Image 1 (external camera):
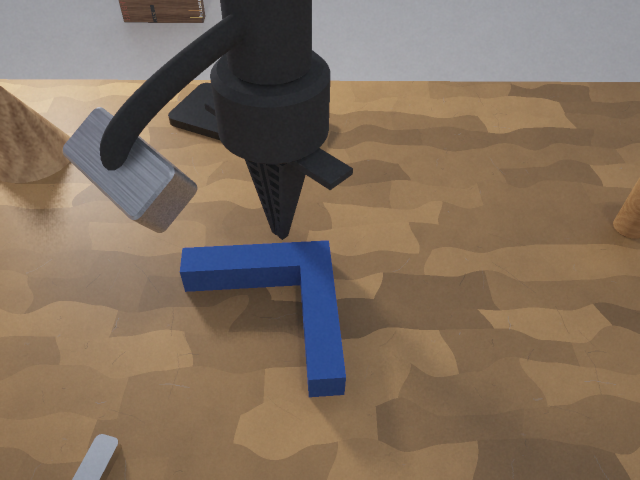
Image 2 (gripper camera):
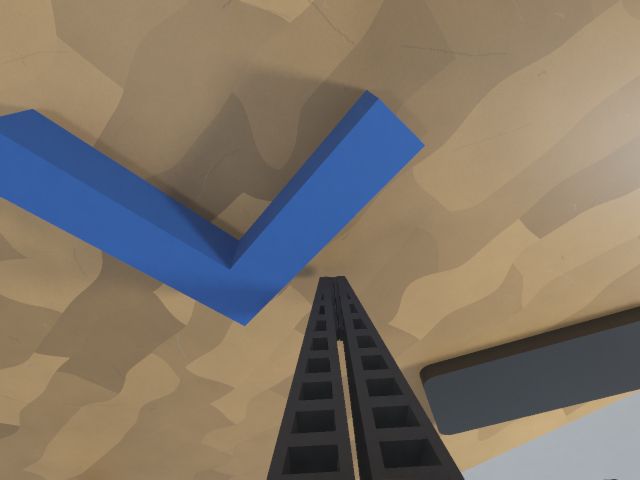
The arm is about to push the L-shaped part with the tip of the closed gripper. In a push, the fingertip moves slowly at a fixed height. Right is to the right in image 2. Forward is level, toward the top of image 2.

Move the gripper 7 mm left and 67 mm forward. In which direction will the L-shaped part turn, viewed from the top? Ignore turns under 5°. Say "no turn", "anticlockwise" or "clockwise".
anticlockwise
